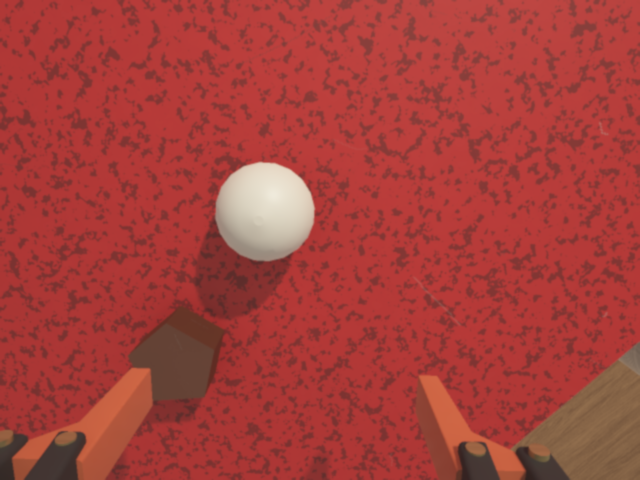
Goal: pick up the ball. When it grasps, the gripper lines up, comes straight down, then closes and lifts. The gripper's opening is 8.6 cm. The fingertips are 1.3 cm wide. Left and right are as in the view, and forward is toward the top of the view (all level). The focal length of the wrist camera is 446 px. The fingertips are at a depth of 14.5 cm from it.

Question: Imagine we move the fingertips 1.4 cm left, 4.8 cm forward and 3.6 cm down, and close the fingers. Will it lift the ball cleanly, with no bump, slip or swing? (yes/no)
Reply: yes

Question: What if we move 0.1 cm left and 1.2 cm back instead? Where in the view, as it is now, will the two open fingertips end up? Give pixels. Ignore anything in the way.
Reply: [152, 419] and [412, 426]

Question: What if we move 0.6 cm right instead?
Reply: [169, 387] and [435, 394]

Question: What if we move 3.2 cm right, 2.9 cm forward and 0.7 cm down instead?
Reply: [250, 296] and [515, 303]

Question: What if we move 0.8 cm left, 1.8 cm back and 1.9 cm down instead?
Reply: [151, 403] and [381, 409]

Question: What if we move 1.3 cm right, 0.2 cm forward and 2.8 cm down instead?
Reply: [211, 344] and [435, 349]

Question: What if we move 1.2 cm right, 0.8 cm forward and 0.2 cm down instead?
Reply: [188, 362] and [452, 369]

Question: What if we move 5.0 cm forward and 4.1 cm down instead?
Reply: [179, 214] and [400, 220]
